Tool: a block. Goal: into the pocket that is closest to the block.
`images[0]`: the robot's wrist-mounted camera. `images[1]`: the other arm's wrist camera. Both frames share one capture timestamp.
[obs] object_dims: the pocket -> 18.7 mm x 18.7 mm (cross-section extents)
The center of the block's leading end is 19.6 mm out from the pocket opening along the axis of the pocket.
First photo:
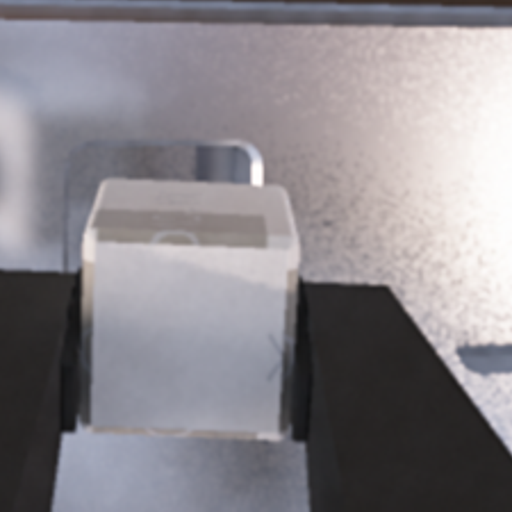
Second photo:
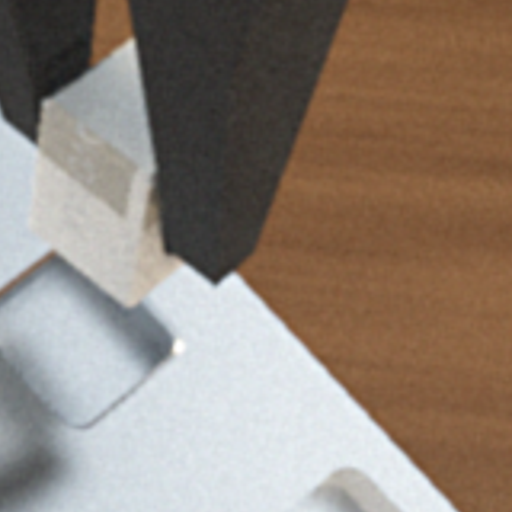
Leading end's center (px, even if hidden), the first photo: (190, 270)
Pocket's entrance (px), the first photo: (162, 240)
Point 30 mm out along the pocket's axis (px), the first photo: (253, 324)
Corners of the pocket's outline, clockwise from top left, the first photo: (71, 147), (256, 146), (247, 326), (68, 333)
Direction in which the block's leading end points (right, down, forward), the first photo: [-0.03, -0.27, 0.96]
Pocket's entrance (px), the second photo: (80, 329)
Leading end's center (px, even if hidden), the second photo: (124, 234)
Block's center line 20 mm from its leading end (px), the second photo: (144, 119)
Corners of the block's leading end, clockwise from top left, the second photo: (35, 231), (121, 167), (212, 238), (127, 305)
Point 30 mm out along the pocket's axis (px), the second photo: (155, 220)
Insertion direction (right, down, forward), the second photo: [-0.36, 0.45, 0.82]
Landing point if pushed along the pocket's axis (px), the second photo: (77, 304)
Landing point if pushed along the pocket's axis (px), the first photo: (137, 221)
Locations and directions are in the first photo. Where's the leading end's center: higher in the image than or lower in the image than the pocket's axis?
Higher
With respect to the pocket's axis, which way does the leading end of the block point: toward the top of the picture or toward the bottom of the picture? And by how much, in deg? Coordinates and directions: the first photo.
Down, 1.9°
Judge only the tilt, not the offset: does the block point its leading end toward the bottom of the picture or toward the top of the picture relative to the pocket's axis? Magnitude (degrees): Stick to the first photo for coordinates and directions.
Down, 1.9°
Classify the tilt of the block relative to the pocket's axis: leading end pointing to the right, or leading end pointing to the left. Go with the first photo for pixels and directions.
Right
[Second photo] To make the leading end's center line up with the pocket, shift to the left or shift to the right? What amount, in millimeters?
Right, 1 mm
